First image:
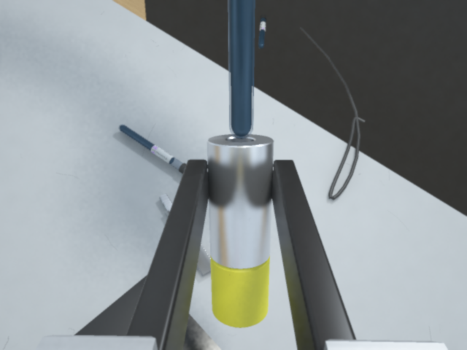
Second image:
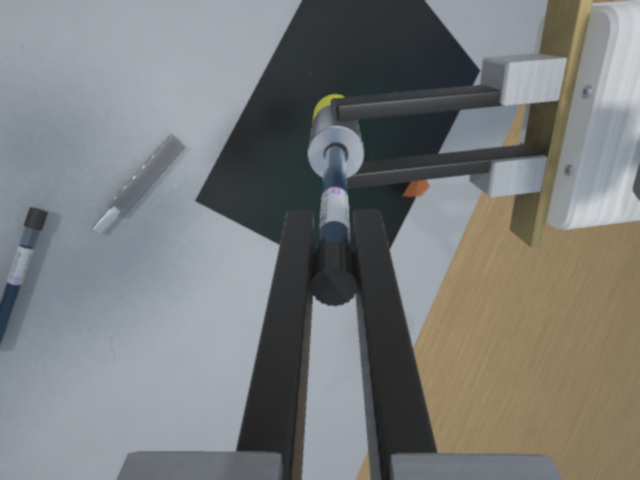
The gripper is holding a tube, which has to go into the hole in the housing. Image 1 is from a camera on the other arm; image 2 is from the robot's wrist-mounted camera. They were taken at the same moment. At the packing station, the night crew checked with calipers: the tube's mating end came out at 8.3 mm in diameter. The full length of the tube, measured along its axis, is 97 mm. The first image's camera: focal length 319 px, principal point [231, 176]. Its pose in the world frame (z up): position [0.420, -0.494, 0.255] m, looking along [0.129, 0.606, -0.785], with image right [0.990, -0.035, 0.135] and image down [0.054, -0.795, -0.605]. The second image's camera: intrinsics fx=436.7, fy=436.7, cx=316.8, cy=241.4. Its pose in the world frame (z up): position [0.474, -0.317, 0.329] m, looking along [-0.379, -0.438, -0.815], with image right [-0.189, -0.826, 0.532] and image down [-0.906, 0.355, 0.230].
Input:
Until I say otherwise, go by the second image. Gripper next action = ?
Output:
It's lined up and straight, so slide it straight in.
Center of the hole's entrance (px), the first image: [240, 139]
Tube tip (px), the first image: [241, 138]
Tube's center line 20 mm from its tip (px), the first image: [241, 79]
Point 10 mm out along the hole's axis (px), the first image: [240, 110]
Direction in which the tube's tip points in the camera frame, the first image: [0.01, 0.96, 0.29]
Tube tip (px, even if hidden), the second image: [335, 153]
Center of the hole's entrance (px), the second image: [335, 154]
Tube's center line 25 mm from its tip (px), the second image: [334, 174]
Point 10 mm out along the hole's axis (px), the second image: [336, 162]
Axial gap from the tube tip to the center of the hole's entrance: 0.2 mm
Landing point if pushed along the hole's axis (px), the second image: [335, 153]
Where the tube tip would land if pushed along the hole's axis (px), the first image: [241, 139]
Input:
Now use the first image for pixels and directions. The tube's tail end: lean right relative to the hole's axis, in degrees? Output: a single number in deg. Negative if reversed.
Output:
0
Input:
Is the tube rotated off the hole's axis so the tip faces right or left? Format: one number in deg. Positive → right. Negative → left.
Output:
0
